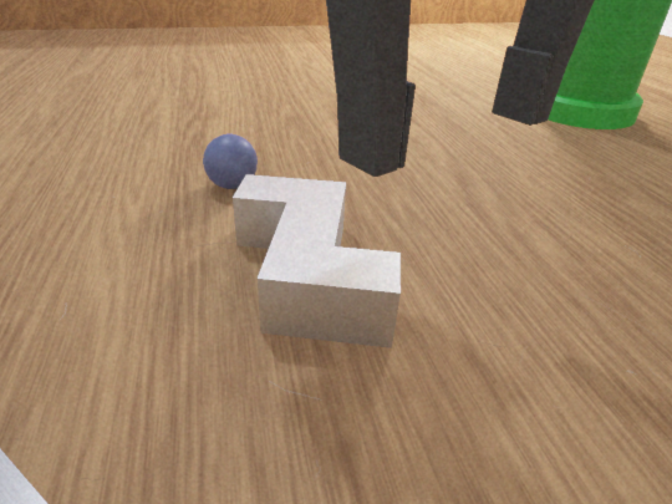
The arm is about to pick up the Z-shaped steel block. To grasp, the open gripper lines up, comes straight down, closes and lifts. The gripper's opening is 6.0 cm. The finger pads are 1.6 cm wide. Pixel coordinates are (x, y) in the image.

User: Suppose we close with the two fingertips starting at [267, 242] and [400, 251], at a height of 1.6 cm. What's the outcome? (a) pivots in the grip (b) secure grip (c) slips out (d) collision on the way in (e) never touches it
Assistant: b
